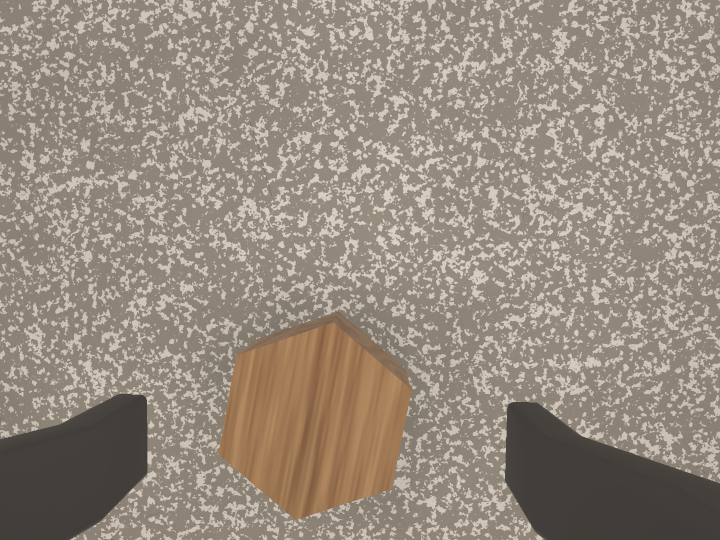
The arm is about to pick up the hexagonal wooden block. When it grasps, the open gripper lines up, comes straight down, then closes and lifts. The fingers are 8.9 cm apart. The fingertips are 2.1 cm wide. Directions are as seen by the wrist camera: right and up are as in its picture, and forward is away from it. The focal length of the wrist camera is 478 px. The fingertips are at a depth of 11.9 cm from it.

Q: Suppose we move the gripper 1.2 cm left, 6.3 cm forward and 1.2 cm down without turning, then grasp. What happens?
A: It's held firmly, and lifts cleanly.

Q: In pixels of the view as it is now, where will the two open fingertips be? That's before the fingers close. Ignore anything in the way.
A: (188, 409) and (422, 414)

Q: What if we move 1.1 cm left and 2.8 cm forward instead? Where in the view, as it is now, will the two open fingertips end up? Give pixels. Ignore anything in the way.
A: (153, 404) and (442, 410)

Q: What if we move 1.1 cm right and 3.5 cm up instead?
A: (190, 297) and (549, 303)

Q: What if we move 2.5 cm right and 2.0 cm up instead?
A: (249, 356) and (609, 362)

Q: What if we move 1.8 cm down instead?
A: (147, 508) and (506, 517)

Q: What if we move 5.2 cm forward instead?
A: (211, 385) and (461, 390)

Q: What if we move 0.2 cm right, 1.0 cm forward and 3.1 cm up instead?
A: (170, 307) and (501, 313)
